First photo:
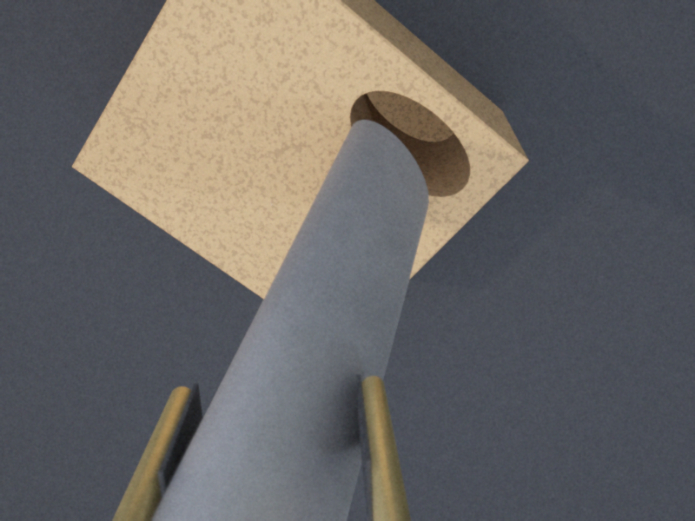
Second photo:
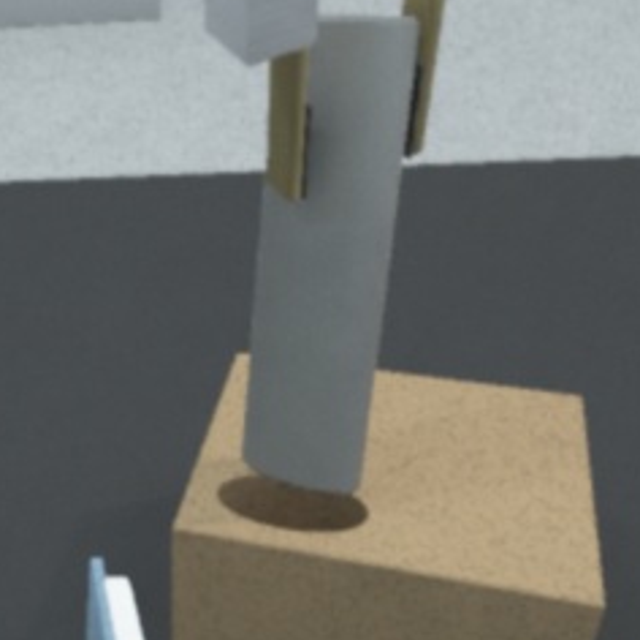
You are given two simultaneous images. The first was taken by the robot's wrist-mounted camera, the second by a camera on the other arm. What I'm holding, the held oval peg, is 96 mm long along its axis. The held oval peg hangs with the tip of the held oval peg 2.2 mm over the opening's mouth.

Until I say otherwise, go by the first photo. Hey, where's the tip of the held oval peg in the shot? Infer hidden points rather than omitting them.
x=390, y=169
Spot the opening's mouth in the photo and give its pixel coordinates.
x=410, y=145
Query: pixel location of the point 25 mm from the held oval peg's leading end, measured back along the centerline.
x=365, y=236
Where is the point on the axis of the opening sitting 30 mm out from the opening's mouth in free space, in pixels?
x=410, y=195
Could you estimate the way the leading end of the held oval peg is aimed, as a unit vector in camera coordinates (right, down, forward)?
[0.25, -0.64, 0.73]
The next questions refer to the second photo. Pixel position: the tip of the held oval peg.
x=298, y=476
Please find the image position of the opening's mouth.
x=291, y=502
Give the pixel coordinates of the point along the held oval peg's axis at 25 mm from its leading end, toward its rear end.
x=309, y=368
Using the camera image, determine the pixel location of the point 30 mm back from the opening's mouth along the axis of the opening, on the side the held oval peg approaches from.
x=301, y=388
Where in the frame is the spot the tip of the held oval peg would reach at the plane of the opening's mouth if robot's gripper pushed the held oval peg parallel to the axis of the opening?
x=297, y=484
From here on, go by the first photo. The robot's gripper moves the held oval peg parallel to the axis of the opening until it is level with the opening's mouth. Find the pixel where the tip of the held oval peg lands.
x=390, y=166
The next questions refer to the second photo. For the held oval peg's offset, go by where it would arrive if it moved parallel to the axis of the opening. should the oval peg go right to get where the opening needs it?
no
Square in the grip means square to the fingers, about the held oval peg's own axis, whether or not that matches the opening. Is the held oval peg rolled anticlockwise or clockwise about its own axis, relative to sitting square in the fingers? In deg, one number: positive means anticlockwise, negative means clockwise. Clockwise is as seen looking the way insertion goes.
31
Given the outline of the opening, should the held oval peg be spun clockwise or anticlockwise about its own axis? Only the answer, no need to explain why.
anticlockwise
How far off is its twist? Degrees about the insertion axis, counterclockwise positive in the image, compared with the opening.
-22
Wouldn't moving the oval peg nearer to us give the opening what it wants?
Yes
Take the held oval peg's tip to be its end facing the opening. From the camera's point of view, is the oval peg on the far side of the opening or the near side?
The far side
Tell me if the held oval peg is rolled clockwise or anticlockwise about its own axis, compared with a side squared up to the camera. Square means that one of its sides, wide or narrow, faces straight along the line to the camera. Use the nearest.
clockwise
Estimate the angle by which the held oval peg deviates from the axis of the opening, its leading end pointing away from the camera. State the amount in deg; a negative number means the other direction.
-16
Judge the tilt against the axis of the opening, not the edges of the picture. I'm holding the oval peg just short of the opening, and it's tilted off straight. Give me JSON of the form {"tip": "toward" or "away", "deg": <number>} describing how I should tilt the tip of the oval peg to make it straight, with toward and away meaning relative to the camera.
{"tip": "away", "deg": 16}
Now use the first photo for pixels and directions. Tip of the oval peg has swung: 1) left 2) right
2
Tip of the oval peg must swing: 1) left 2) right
1
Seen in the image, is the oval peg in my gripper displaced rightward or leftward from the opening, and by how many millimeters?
Leftward, 4.4 mm
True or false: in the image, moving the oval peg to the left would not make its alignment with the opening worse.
False
